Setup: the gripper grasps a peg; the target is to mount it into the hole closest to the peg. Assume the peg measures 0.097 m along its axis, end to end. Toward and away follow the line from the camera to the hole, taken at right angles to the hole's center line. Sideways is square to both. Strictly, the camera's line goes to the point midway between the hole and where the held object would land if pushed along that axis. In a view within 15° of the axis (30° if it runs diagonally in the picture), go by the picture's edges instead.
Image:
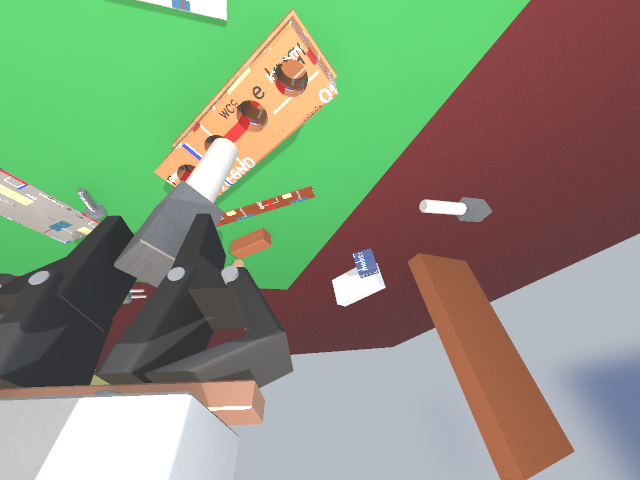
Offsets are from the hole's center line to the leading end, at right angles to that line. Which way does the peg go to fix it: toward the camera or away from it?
Away from the camera, 3 mm.

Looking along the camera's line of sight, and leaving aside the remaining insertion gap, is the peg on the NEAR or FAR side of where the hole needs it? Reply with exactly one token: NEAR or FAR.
NEAR

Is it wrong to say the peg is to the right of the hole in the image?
No

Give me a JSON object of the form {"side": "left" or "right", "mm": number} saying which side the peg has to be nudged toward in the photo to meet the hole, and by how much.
{"side": "left", "mm": 3}

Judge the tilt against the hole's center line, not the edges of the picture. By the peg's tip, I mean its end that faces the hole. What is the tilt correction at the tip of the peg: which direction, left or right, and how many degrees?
Left, 2°

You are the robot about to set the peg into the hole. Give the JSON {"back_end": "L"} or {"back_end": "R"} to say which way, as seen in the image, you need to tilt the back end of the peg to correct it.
{"back_end": "R"}

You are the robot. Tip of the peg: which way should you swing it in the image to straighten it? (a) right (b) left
b
